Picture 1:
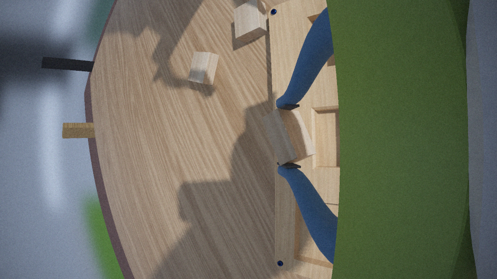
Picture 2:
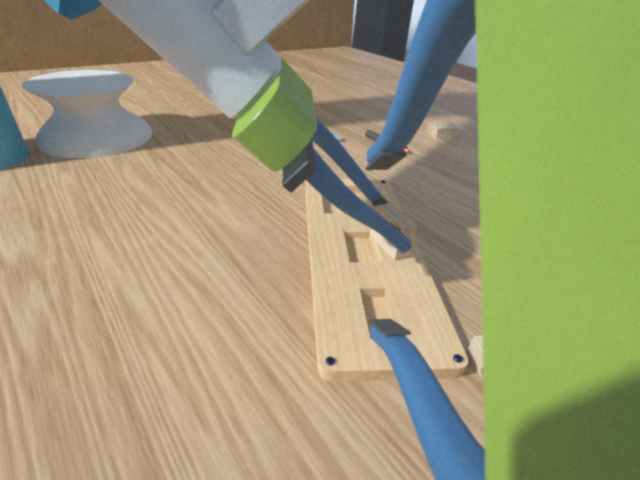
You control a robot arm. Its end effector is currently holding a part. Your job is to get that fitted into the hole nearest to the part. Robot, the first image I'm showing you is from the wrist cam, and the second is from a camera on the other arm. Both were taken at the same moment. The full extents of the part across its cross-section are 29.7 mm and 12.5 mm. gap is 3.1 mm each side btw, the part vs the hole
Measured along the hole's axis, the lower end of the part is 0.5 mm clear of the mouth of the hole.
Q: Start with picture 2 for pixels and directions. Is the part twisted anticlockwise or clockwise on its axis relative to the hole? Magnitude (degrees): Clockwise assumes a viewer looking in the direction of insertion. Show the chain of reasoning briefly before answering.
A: Across its leading end, its midline runs from (381, 248) to (396, 244)
Matched to the hole, that would run from (380, 246) to (397, 246)
So it's rolled about 23° anticlockwise
Answer: Anticlockwise, 23 degrees
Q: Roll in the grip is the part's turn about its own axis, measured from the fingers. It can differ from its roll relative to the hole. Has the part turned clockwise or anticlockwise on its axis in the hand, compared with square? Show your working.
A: Across its leading end, its midline runs from (381, 248) to (396, 244)
Square in the fingers, that would run from (380, 246) to (397, 246)
So it's rolled about 23° anticlockwise
Answer: Anticlockwise
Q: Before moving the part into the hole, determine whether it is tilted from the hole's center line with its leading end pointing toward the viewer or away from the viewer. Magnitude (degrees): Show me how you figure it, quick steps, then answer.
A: Leading end at (389, 246)
20 mm back along its center line: (394, 221)
If it were straight, that would be at (394, 222)
The difference has a component of 0.3 px away from the viewer
At about 0.79 px/mm, that's 0.3 / 0.79 = 0.4 mm
Its back end leans asin(0.4 / 20) = 1° that way, so its leading end points toward the viewer
Answer: Toward, 1 degree
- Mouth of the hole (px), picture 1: (328, 138)
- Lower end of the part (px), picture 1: (300, 135)
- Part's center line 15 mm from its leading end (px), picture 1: (288, 136)
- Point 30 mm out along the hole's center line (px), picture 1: (306, 139)
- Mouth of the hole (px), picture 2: (361, 244)
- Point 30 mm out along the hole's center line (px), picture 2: (367, 207)
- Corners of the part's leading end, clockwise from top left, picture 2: (370, 236), (384, 233), (409, 255), (394, 260)
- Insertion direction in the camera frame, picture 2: [-0.06, 0.79, 0.60]
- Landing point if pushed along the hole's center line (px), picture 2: (389, 246)
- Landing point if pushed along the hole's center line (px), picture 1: (300, 135)
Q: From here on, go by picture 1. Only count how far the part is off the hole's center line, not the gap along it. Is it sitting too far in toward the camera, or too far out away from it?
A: Too far out away from it
